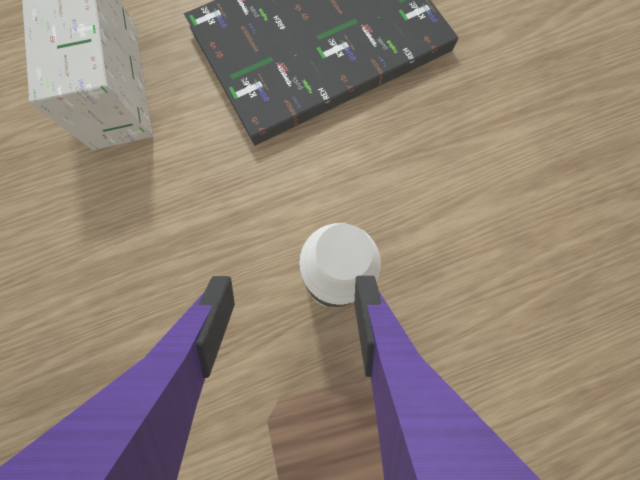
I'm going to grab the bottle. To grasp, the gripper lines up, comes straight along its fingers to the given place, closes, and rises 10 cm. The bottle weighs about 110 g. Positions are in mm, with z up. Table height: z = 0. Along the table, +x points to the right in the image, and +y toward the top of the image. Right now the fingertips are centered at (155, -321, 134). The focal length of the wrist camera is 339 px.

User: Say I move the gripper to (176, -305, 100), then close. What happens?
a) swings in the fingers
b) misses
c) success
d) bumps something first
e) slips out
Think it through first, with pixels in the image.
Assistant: Open fingertips: (291, 265) and (387, 265)
Their height above the table: 100 mm
Way in: clear.
The fingers overlap it by 12 mm from their tips.
Width at the pads: 27 mm
Once gripped, the pads press on it about 5° from head-on.
Weight: about 110 g
Center of mass: (337, 269)
The pads can hold that.
Answer: c

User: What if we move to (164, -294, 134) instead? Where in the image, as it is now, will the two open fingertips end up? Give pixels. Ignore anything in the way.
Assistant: (257, 226) and (373, 226)

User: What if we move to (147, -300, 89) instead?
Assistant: (239, 259) and (329, 259)

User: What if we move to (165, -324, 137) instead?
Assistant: (254, 298) and (379, 297)

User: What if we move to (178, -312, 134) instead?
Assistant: (290, 270) and (410, 269)

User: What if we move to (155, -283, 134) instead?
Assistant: (238, 201) and (352, 201)

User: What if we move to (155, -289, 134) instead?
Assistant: (237, 214) and (352, 214)

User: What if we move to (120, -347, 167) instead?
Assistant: (76, 373) and (245, 372)

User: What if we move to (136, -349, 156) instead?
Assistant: (151, 373) and (304, 372)
